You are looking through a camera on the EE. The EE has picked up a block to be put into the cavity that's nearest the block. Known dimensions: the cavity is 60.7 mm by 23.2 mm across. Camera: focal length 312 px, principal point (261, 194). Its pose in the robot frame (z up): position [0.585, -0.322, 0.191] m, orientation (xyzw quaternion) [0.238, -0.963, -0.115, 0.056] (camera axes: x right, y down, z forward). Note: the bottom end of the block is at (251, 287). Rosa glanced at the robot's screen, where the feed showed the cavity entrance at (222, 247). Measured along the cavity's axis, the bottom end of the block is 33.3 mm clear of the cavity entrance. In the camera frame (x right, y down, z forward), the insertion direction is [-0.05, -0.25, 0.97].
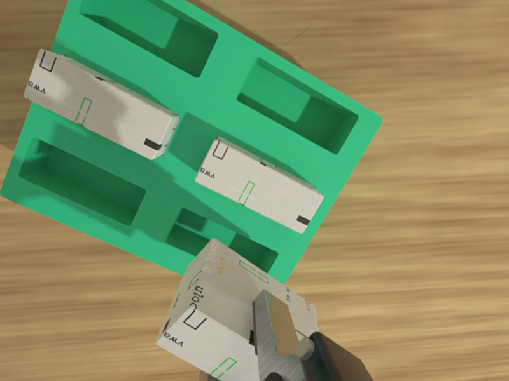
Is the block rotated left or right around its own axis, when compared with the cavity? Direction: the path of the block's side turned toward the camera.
right
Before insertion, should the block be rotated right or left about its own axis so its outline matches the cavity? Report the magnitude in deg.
left, 10.4 degrees
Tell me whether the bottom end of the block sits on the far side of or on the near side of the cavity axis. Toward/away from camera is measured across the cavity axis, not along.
far side
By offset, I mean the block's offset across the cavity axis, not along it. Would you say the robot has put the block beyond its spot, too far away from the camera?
Yes
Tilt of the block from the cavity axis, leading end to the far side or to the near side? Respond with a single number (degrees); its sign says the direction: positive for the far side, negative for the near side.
-10.1
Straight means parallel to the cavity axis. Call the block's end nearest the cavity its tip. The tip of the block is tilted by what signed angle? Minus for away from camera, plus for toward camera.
+10.1°
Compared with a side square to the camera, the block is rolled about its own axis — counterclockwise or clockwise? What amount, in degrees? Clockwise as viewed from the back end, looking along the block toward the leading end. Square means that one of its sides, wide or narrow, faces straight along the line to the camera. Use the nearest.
clockwise, 33.0 degrees
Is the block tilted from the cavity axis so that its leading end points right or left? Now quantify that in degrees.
right, 5.1 degrees
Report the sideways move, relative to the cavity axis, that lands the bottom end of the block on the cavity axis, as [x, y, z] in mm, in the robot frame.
[16.4, 2.4, 0.0]
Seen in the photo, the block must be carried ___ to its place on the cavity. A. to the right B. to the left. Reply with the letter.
B
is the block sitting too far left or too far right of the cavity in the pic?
too far right
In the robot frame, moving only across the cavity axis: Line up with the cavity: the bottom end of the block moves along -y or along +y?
+y
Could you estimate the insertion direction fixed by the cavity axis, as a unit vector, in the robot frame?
[0.00, 0.00, -1.00]
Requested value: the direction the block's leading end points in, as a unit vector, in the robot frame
[-0.01, -0.20, -0.98]
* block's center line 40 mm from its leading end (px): (243, 365)
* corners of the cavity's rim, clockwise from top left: (181, 206), (279, 253), (260, 285), (164, 242)
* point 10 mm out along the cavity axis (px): (221, 255)
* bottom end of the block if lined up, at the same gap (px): (218, 277)
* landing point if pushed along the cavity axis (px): (250, 256)
